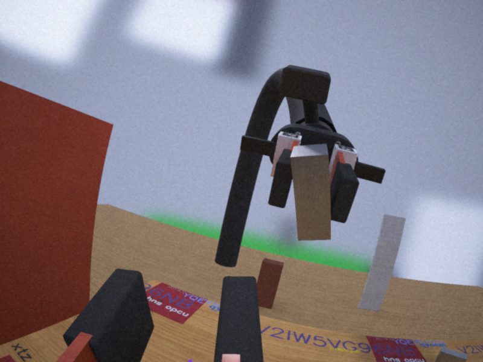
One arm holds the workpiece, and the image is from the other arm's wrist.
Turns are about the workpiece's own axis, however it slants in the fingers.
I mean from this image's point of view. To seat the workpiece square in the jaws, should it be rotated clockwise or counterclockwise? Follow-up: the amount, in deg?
clockwise, 18°
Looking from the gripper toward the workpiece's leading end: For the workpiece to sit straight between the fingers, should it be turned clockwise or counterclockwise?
counterclockwise
